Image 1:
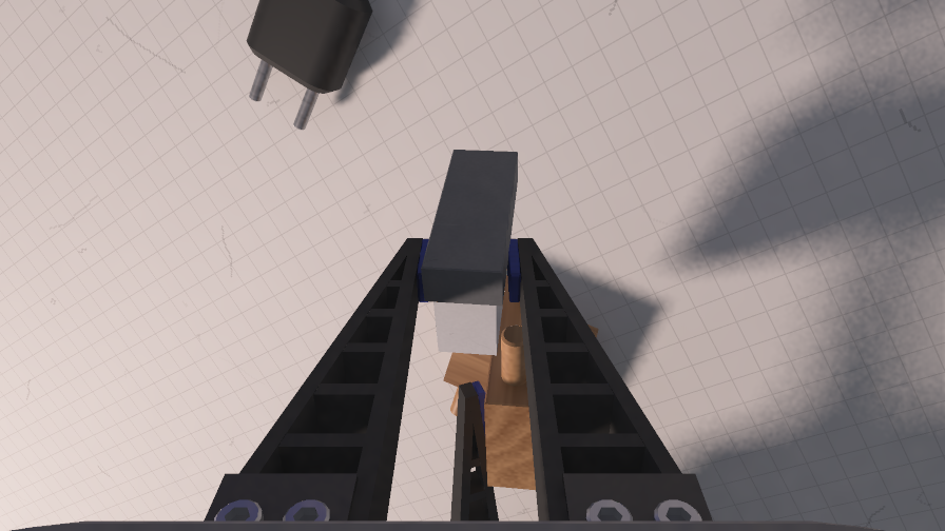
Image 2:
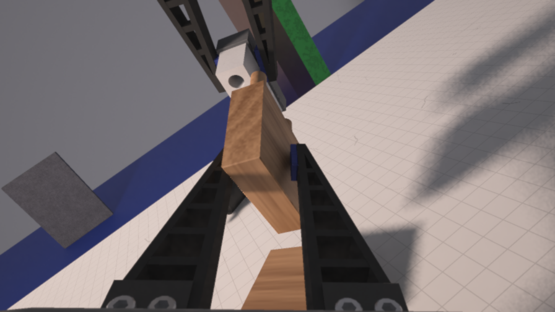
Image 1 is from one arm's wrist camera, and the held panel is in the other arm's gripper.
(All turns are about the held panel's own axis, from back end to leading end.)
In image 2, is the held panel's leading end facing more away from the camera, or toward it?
away
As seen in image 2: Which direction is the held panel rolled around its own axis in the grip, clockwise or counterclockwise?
counterclockwise
